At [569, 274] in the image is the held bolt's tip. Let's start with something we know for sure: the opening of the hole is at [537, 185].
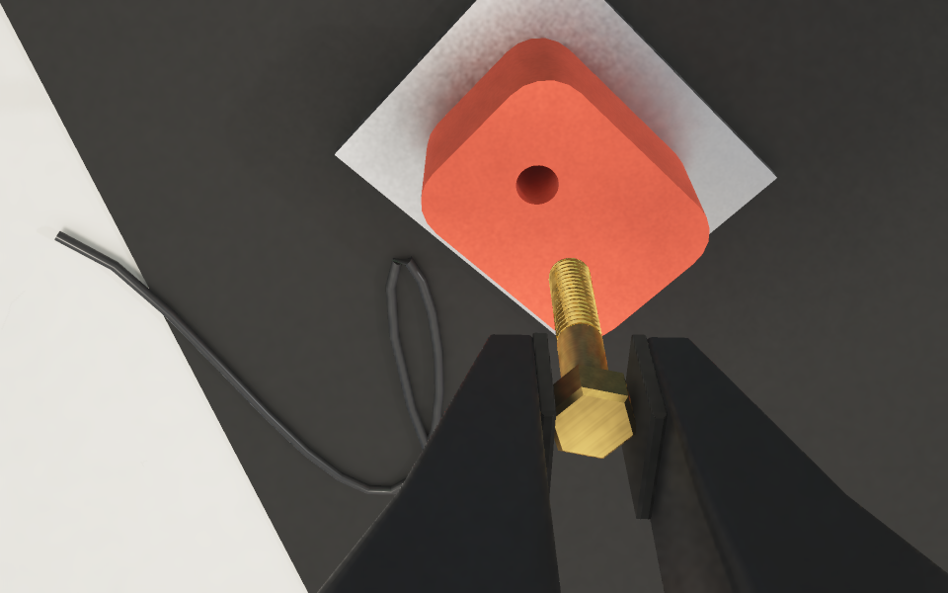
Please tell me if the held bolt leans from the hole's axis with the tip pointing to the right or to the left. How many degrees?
right, 0.1°

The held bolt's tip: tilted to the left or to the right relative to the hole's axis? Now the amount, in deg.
right, 0.1°

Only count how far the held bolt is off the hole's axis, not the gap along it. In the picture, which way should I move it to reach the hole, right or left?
left

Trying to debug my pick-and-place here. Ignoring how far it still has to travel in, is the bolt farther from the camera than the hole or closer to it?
Closer

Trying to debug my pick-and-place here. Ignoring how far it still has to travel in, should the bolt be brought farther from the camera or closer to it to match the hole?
Farther

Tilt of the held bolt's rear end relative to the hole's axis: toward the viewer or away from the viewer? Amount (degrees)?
0.0°
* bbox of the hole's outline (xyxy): [516, 165, 558, 204]
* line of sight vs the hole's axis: 25.1°
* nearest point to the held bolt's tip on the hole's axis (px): [550, 293]
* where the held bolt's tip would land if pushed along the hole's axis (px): [552, 169]
